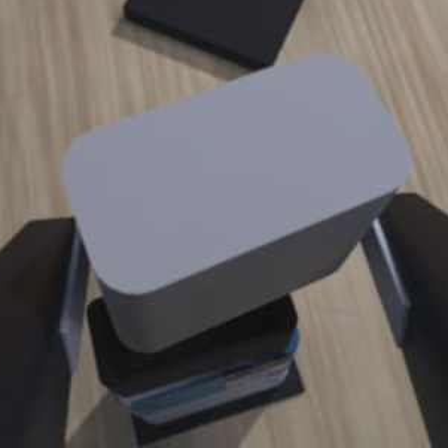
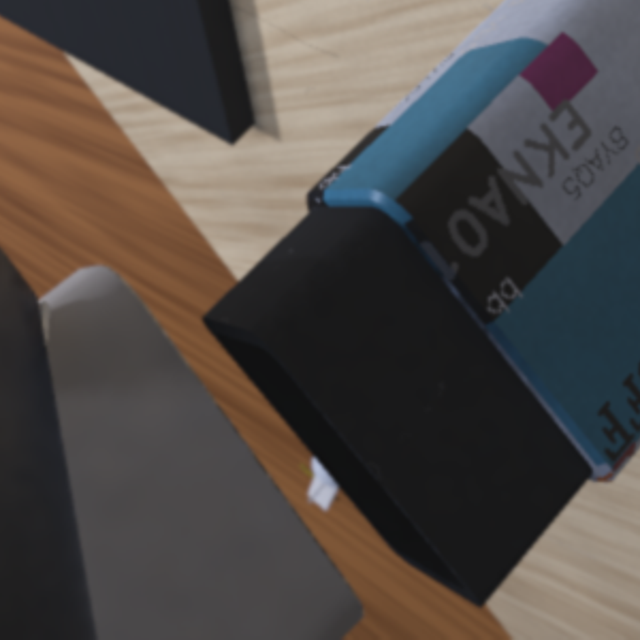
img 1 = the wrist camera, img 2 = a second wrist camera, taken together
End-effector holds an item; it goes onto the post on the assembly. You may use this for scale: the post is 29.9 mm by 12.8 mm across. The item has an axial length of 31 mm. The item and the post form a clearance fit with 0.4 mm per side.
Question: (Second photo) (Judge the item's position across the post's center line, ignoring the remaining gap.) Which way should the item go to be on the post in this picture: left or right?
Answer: right

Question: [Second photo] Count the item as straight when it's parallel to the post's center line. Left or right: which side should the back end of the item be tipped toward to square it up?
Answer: Right

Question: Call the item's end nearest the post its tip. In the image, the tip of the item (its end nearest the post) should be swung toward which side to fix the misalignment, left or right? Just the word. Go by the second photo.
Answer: left

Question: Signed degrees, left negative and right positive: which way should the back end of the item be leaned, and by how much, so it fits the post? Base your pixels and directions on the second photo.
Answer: +5°

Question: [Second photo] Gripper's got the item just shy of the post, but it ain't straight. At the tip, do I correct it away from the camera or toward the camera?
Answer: Toward

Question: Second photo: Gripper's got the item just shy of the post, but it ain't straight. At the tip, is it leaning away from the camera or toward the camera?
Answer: Away

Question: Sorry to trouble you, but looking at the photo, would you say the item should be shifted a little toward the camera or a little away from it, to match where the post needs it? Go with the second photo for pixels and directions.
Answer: toward

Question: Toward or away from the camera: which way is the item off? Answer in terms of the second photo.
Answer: Away from the camera

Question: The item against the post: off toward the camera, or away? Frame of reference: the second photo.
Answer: away
